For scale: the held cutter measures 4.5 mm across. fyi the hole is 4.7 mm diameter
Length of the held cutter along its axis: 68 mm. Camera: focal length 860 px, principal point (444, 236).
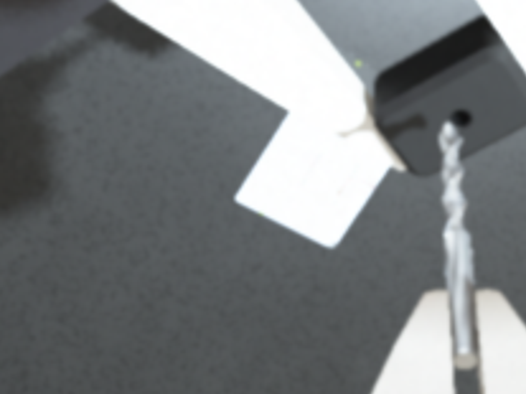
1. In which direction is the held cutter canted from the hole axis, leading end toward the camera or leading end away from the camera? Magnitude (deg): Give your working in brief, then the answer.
Leading end at (450, 131)
50 mm back along its center line: (460, 282)
If it were straight, that would be at (466, 289)
The difference has a component of 7.3 px toward the camera
At about 4.26 px/mm, that's 7.3 / 4.26 = 1.7 mm
Its rear end leans asin(1.7 / 50) = 2° that way, so its leading end points away from the camera
Final answer: 2 degrees away
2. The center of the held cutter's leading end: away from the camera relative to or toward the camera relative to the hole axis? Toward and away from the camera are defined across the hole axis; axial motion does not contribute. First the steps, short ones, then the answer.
Leading end at (450, 131), hole at (460, 119)
Gap along the axis ≈ 9.1 mm
Pushed straight in, it lands at (448, 109)
Its miss has a component of 11.6 px toward the camera
Scale that way ≈ 3.8 px/mm
Offset = 11.6 / 3.8 = 3.1 mm
Final answer: Toward
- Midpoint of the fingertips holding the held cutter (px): (461, 303)
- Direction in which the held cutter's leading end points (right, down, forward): [-0.03, -0.61, 0.79]
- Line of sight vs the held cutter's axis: 31 degrees
